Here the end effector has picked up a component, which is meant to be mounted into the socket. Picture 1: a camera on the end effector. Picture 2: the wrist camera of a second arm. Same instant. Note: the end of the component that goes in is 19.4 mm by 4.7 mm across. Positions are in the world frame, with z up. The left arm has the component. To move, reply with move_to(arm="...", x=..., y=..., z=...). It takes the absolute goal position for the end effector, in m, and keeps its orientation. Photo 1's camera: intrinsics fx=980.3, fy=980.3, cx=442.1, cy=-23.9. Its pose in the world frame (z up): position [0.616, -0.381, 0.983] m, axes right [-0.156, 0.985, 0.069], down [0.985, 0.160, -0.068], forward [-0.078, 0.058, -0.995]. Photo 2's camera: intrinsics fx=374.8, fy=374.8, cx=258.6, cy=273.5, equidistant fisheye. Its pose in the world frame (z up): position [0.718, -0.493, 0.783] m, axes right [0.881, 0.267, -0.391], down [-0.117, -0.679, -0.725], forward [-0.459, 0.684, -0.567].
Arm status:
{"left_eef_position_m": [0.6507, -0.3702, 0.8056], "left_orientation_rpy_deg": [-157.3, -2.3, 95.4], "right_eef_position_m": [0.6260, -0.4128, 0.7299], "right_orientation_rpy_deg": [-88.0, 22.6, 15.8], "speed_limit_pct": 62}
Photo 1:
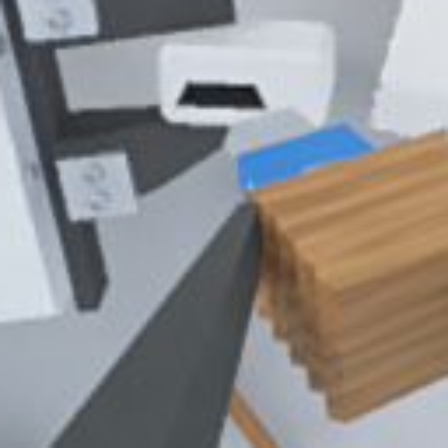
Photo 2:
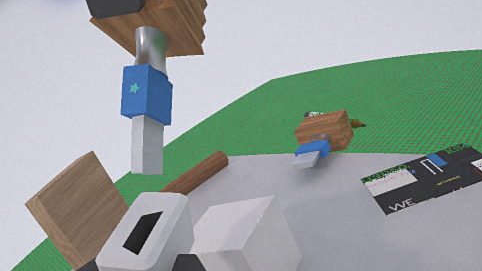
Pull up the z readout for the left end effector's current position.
0.8056 m

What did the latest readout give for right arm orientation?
[-88.0, 22.6, 15.8]

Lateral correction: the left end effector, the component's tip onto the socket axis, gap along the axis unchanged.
move_to(arm="left", x=0.6524, y=-0.3823, z=0.8049)
